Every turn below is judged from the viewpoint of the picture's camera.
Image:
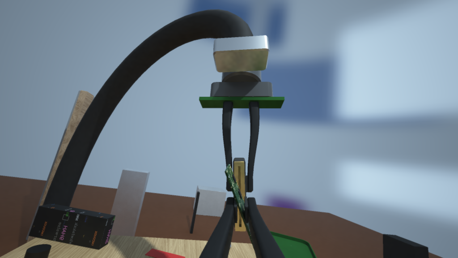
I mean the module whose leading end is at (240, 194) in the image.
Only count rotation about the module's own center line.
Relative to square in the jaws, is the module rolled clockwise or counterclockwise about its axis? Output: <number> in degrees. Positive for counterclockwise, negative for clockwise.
20
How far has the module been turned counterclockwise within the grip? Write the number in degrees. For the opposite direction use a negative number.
20
